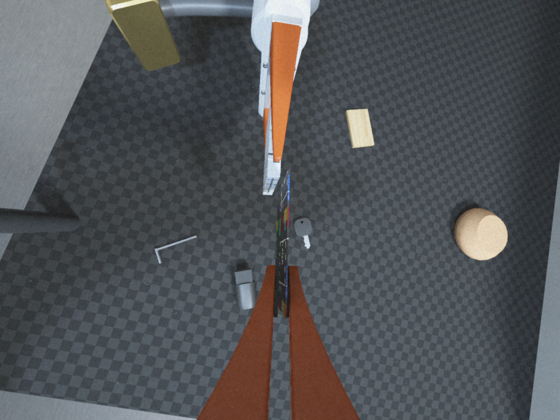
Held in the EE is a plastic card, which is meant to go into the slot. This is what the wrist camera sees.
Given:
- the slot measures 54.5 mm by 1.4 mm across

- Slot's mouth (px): x=269, y=187
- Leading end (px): x=282, y=183
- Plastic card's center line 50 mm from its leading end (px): x=280, y=251
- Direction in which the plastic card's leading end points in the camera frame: [0.03, -0.97, 0.23]
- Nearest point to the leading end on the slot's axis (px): x=269, y=190
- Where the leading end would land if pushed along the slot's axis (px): x=282, y=180
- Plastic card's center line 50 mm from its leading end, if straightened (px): x=279, y=251
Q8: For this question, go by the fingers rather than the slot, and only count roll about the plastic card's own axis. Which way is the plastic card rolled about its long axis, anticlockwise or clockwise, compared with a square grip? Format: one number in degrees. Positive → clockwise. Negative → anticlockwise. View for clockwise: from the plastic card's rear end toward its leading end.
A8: +8
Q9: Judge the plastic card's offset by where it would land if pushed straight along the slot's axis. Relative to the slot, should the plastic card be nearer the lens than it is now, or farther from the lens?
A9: Farther
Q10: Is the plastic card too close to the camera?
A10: Yes.
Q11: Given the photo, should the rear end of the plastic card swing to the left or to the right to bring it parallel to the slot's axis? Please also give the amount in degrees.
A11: Left, 1°
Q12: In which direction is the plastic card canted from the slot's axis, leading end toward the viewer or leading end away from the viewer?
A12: Away
